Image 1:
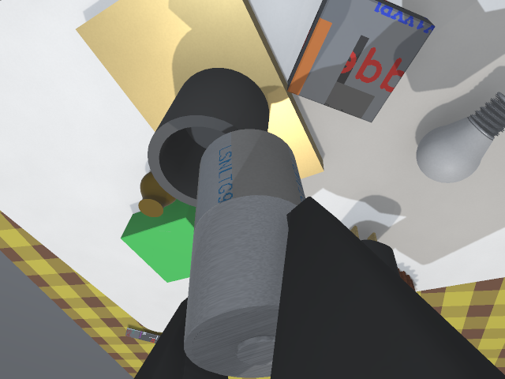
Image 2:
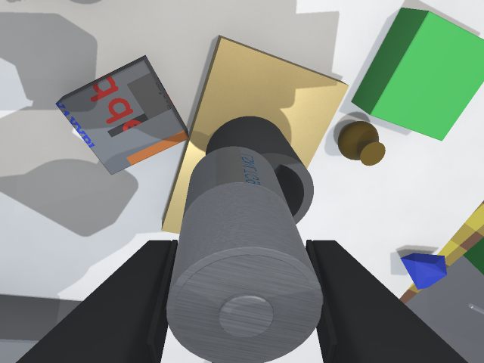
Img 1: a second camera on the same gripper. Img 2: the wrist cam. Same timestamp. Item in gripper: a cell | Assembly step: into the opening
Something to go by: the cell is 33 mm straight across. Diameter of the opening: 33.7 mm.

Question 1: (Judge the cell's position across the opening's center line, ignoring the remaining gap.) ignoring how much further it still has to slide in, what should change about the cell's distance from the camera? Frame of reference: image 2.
make it farther

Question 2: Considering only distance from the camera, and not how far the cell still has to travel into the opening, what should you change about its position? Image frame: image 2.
Move it farther from the camera

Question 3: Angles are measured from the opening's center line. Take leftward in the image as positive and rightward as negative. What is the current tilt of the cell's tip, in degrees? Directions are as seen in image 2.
-4°

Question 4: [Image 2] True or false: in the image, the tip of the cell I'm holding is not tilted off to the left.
True

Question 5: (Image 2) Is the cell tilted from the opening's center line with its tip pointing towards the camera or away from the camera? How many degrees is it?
Away, 8°

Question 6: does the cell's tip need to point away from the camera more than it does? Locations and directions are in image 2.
no
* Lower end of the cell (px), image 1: [248, 170]
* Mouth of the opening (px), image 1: [204, 167]
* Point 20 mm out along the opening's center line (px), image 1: [192, 204]
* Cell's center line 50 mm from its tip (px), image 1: [259, 300]
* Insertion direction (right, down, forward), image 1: [0.10, -0.65, 0.76]
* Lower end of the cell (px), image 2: [233, 187]
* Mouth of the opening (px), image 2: [264, 199]
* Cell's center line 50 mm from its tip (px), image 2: [242, 277]
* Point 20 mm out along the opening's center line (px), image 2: [276, 230]
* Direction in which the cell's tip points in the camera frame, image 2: [-0.07, -0.41, 0.91]
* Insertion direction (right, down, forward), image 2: [-0.17, -0.51, 0.84]
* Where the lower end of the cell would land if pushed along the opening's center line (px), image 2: [231, 181]
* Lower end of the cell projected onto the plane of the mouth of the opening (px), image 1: [249, 162]
